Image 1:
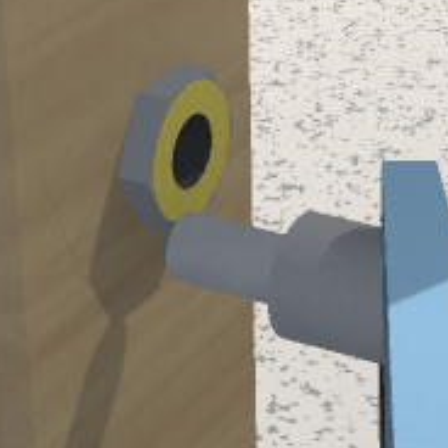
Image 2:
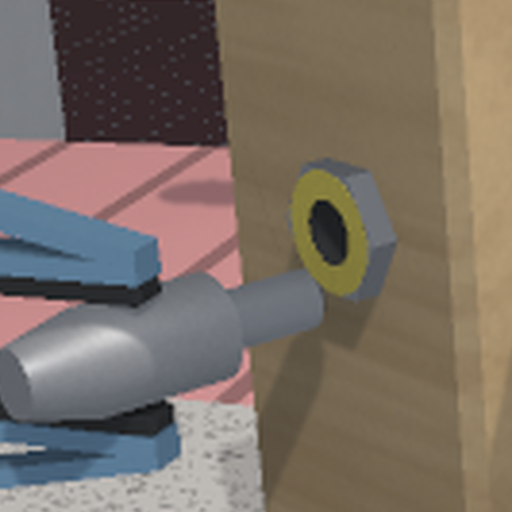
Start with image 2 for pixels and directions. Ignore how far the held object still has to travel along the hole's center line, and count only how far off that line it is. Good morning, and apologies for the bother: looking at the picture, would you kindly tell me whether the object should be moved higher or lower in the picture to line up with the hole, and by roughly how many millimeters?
Higher, by 5 mm

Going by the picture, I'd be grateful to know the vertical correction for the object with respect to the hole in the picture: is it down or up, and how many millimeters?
Up, 5 mm

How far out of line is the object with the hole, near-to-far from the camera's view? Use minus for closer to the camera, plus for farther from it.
+5 mm

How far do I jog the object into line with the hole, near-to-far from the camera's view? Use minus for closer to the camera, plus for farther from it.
-5 mm
